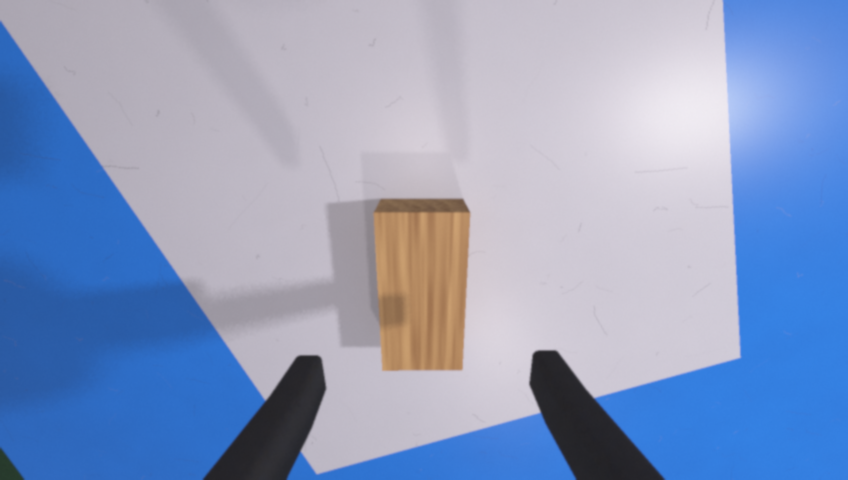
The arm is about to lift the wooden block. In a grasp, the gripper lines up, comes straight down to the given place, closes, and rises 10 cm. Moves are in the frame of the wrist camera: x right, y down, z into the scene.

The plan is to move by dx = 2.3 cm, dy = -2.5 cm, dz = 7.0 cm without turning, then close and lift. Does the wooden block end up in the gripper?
No

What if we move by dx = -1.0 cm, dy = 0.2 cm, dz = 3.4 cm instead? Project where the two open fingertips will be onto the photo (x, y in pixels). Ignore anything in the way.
(325, 348) and (486, 344)

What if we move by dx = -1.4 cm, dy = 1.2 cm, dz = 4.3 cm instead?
(322, 362) and (474, 359)
